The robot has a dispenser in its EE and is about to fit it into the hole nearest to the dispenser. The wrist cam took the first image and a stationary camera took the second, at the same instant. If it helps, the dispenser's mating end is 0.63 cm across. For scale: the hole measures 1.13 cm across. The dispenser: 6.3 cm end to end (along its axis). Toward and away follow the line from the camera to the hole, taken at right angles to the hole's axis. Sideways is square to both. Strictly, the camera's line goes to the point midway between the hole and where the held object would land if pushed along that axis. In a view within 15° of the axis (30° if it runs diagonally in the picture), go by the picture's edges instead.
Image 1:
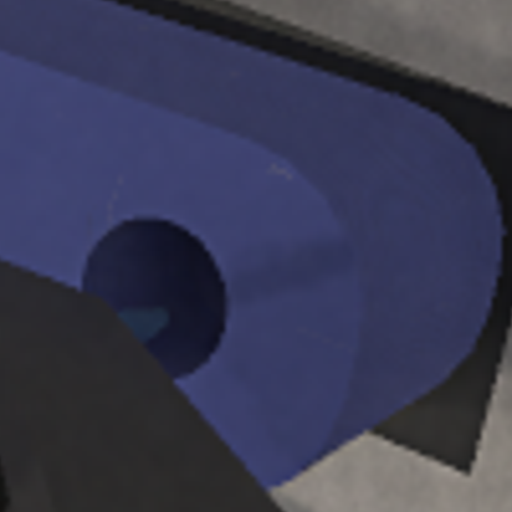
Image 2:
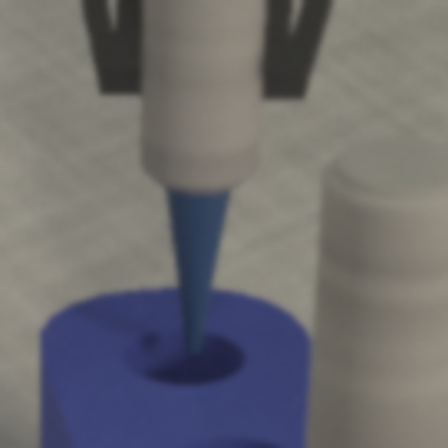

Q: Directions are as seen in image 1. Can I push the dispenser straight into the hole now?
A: Yes. It's lined up and straight, so slide it straight in.
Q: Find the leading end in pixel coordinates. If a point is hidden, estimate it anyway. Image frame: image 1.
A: (160, 317)
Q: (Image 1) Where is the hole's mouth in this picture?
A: (153, 298)
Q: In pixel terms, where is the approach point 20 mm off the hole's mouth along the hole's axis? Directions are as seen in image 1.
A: (3, 357)
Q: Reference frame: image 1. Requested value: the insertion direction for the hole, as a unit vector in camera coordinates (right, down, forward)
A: [0.52, 0.00, 0.86]
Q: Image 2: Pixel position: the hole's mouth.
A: (184, 357)
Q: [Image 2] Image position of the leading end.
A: (192, 350)
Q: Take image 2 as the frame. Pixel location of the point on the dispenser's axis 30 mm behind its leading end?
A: (203, 33)
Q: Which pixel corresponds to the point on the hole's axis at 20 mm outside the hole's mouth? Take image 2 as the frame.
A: (190, 151)
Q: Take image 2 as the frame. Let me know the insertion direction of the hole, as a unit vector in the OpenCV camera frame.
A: [-0.01, 0.81, 0.59]
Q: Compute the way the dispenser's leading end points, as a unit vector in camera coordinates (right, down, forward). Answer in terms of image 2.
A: [-0.01, 0.81, 0.58]
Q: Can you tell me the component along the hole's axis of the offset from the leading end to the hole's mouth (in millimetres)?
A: 0 mm
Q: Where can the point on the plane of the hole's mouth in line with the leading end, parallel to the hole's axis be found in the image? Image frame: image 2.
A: (192, 351)
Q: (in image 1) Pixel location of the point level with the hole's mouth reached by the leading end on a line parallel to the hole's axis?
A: (161, 317)
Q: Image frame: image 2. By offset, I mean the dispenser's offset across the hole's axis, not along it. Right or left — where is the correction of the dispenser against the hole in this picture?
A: Left
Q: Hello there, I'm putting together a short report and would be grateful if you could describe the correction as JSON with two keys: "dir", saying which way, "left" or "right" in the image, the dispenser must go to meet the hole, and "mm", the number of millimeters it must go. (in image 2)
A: {"dir": "left", "mm": 1}
